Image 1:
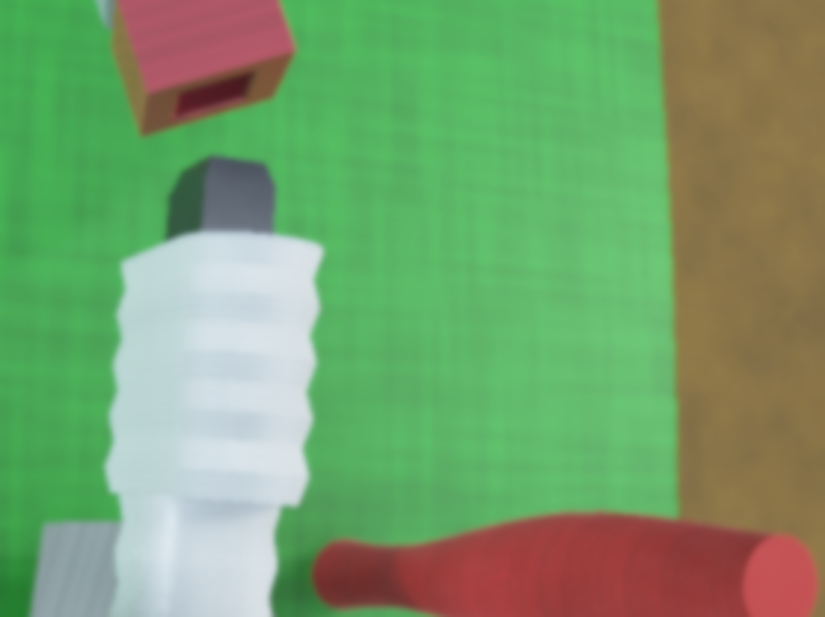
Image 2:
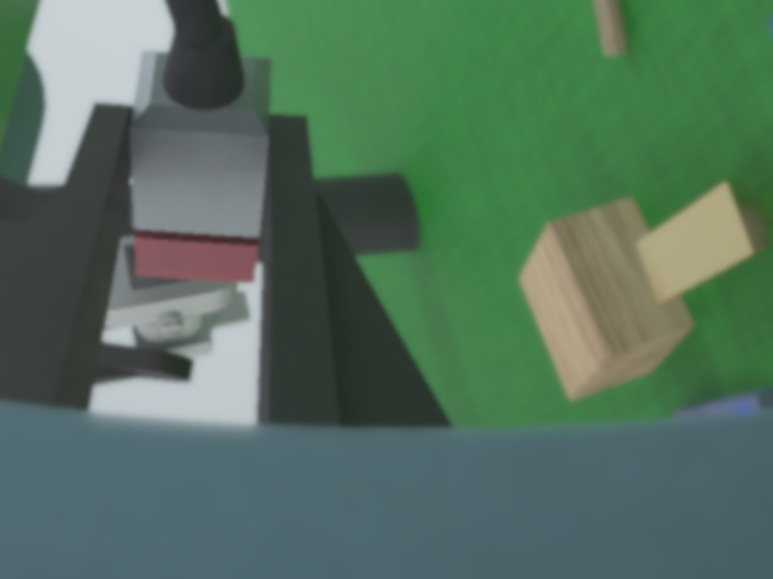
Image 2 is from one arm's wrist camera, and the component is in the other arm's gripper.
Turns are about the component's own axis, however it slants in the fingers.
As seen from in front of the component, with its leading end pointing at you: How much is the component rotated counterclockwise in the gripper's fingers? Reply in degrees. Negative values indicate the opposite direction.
21.6

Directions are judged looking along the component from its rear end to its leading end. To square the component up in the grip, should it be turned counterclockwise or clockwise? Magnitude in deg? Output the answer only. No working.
21.6° counterclockwise
